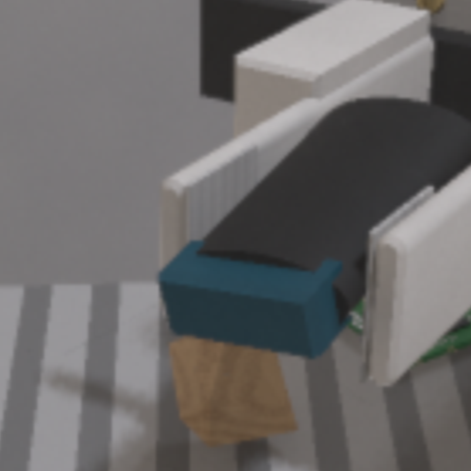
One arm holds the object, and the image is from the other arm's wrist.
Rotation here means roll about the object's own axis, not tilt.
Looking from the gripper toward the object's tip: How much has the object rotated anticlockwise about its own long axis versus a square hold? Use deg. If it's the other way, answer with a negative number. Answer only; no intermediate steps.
-8
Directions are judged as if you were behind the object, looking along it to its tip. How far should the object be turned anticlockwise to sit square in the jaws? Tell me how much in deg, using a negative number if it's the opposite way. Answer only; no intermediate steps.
8
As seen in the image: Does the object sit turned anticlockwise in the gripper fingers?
yes
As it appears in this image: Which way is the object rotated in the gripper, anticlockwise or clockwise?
anticlockwise
